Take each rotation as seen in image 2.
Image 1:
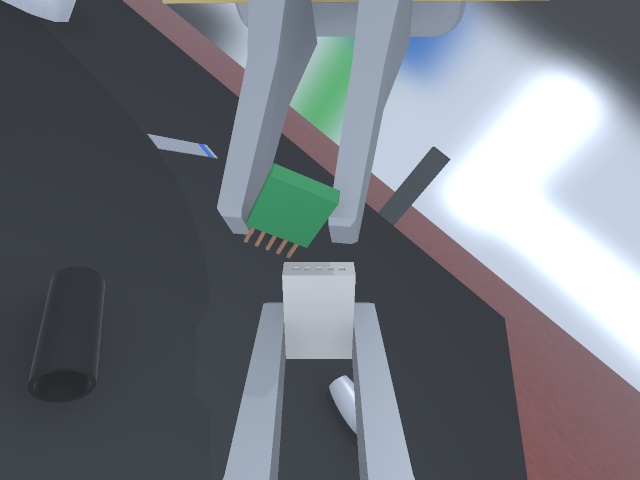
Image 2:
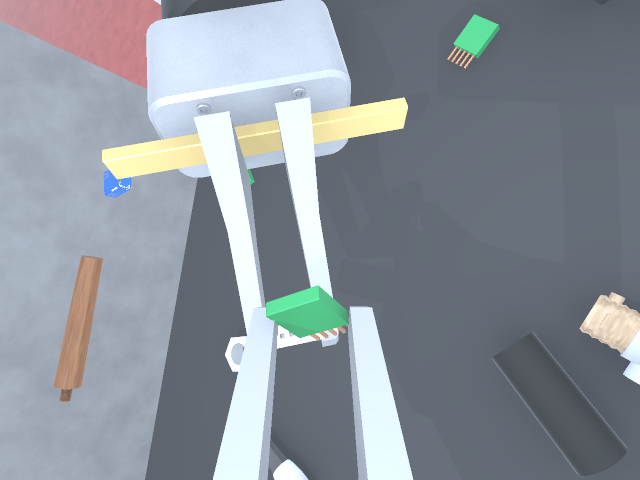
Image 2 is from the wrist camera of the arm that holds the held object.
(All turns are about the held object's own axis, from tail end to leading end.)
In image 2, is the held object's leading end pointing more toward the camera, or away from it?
away
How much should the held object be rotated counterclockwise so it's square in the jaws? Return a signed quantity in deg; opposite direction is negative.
-4
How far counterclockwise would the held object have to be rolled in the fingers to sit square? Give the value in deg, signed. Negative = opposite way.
-4
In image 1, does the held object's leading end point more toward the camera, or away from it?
away
